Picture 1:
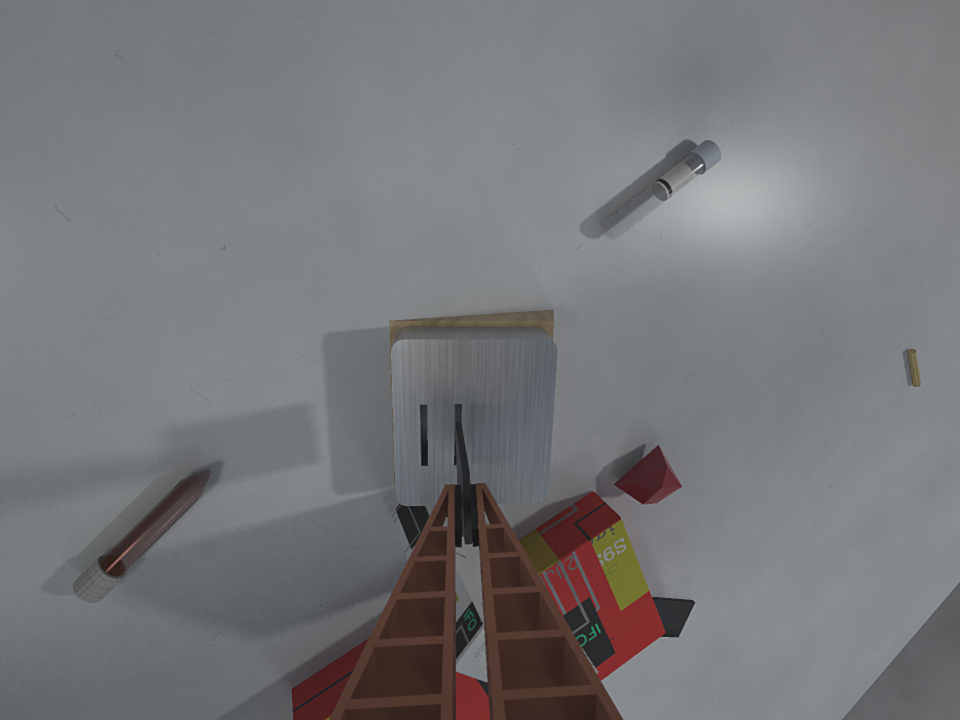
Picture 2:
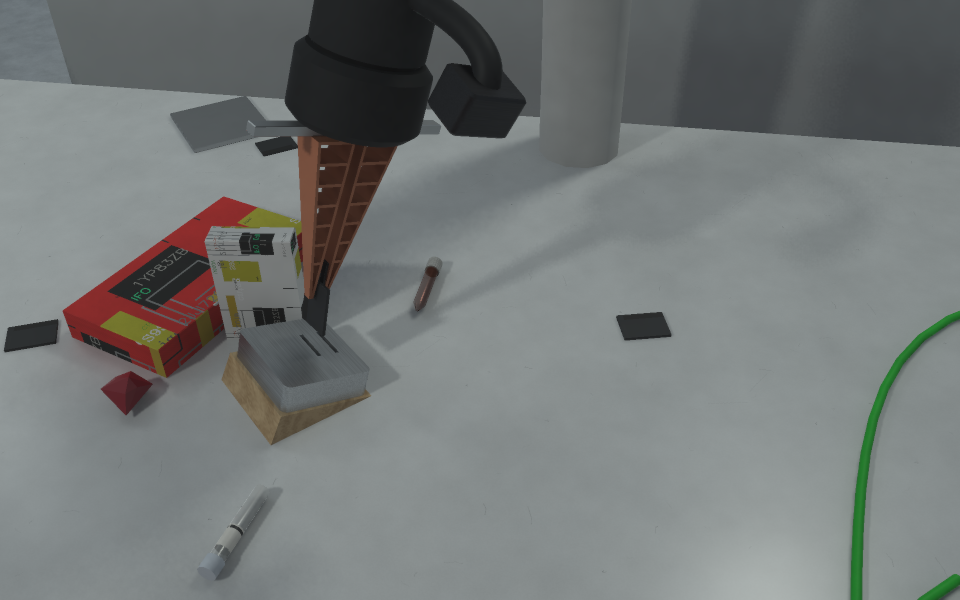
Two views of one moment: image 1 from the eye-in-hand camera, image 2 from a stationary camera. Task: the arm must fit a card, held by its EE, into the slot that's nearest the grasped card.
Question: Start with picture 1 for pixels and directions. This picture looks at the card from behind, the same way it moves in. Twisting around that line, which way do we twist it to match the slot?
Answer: Clockwise.
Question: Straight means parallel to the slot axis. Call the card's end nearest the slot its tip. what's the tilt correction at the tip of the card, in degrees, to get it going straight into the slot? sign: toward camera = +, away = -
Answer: -2.3°
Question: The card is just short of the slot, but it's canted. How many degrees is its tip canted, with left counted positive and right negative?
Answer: +2.2°
